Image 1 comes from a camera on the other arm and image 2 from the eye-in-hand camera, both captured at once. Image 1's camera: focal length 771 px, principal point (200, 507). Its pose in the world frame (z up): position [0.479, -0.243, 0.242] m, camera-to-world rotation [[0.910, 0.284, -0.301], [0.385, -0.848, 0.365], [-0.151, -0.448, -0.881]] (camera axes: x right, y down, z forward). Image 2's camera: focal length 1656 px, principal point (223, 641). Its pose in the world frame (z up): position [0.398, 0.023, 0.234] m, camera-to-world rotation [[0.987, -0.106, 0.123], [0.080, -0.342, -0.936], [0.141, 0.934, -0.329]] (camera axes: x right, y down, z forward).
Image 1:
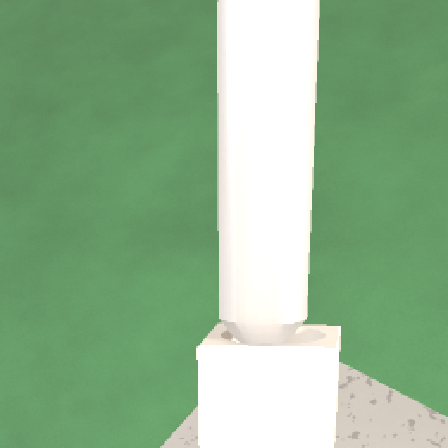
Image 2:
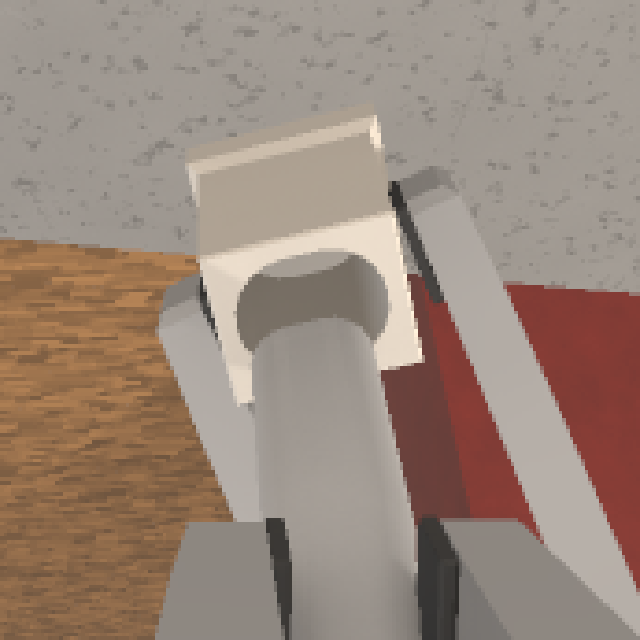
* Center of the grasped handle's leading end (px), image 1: (262, 339)
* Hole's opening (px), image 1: (272, 334)
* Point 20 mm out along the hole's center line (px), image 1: (275, 220)
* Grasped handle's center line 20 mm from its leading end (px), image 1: (264, 222)
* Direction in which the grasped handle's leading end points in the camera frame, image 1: [0.02, 0.91, 0.41]
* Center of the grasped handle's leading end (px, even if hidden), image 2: (310, 352)
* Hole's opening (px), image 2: (312, 311)
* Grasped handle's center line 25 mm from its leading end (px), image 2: (323, 434)
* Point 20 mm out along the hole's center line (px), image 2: (322, 373)
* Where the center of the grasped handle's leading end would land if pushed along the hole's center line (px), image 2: (310, 351)
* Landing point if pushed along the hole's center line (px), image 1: (262, 340)

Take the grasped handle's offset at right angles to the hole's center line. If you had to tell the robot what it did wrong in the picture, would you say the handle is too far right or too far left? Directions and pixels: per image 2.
I'd say it's too far left.

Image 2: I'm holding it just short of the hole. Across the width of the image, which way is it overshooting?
To the left.

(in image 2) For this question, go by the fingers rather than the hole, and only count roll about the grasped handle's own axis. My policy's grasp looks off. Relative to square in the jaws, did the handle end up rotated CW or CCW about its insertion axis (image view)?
CCW

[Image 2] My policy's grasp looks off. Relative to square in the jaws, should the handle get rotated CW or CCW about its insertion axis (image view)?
CW

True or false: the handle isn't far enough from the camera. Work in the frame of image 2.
False

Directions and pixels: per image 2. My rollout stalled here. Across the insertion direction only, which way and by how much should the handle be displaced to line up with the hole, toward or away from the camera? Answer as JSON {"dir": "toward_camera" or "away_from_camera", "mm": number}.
{"dir": "toward_camera", "mm": 5.3}
